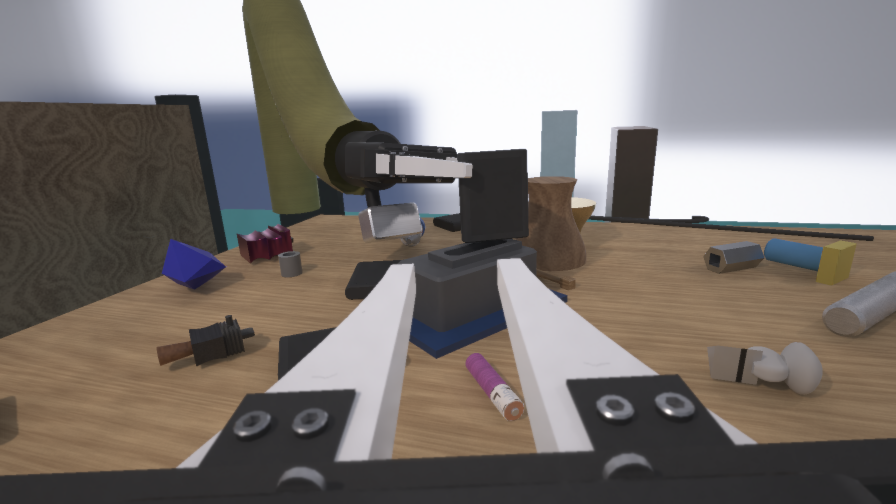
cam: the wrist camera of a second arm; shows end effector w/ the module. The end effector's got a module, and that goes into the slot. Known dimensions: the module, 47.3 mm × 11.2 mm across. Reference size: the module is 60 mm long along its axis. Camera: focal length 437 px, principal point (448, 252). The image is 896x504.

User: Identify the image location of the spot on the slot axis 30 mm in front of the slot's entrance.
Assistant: (475, 202)
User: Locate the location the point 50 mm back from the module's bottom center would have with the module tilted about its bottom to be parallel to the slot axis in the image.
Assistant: (495, 166)
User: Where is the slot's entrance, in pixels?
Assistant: (476, 246)
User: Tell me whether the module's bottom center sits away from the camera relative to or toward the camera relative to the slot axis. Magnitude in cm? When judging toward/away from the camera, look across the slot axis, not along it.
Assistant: Can't tell exactly from this view: probably between 0.4 cm away and 1.5 cm away. I'd look again from closer, or from another side.
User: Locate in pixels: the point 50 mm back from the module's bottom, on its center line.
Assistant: (492, 165)
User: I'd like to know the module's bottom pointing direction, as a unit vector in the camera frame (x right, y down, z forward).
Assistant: [0.06, 0.97, 0.23]
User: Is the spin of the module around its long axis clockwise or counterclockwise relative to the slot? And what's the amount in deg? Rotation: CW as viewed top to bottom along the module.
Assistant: clockwise, 28°
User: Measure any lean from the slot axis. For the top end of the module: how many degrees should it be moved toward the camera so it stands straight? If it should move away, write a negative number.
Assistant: +3°
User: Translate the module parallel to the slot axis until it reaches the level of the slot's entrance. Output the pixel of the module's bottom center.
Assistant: (495, 241)
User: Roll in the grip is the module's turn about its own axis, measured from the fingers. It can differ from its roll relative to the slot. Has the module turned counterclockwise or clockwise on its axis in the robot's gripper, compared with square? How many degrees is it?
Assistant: clockwise, 28°
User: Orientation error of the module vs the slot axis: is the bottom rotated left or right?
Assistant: right
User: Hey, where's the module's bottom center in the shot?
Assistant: (495, 238)
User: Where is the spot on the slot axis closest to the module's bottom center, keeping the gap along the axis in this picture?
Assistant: (476, 243)
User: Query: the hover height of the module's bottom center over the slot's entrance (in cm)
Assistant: 0.2 cm
